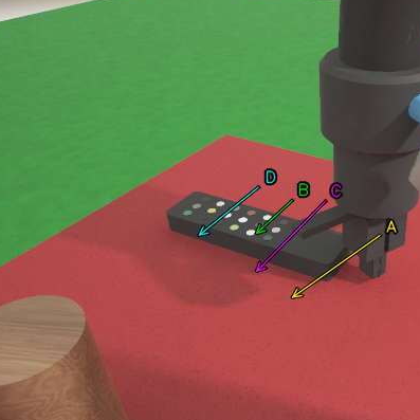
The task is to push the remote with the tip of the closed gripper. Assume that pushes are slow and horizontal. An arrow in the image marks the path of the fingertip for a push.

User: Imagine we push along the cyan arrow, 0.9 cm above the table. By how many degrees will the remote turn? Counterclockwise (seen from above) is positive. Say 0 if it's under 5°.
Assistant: 34
